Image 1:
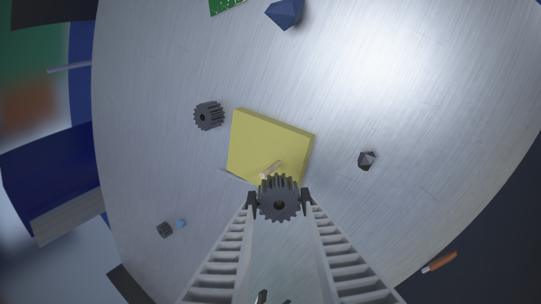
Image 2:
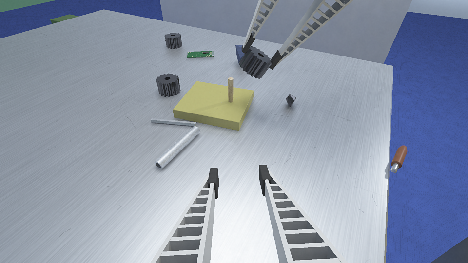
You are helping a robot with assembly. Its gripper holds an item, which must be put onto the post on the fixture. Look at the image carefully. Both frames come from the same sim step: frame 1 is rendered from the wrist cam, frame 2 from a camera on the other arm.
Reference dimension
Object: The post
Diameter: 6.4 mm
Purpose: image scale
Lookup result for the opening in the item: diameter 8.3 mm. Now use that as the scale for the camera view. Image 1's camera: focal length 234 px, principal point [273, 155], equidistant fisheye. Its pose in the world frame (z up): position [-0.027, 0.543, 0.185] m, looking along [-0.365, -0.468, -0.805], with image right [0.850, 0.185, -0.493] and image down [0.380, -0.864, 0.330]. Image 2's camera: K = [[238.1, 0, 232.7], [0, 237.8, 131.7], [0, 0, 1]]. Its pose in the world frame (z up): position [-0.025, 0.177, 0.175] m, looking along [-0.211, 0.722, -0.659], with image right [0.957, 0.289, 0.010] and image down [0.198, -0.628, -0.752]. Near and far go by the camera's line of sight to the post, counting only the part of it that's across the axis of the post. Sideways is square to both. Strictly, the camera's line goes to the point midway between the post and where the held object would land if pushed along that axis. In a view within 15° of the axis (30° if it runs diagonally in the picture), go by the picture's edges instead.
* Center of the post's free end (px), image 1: [261, 176]
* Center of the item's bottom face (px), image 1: [278, 190]
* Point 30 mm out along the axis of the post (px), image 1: [241, 191]
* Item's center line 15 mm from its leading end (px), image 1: [278, 200]
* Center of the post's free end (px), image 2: [230, 78]
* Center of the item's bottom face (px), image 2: [250, 69]
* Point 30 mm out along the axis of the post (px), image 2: [230, 55]
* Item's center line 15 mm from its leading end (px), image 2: [257, 59]
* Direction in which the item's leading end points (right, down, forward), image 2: [-0.51, 0.64, 0.57]
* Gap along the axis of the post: 13.4 mm
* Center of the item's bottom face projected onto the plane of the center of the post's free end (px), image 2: [249, 80]
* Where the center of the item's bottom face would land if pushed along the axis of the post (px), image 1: [285, 183]

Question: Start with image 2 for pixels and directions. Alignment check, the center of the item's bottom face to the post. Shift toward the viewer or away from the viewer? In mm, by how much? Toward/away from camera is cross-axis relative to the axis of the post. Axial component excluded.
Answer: 2.1 mm away

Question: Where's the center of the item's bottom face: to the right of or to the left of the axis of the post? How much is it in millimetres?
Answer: 23.4 mm right

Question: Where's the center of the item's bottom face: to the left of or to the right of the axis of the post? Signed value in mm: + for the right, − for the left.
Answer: 23.4

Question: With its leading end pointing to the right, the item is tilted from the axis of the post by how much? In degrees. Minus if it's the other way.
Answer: -30

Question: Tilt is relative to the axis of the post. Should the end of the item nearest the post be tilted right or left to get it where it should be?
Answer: right

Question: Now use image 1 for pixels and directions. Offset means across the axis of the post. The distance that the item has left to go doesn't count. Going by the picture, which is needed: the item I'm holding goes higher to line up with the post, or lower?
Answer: higher

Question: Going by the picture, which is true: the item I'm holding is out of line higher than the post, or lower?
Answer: lower
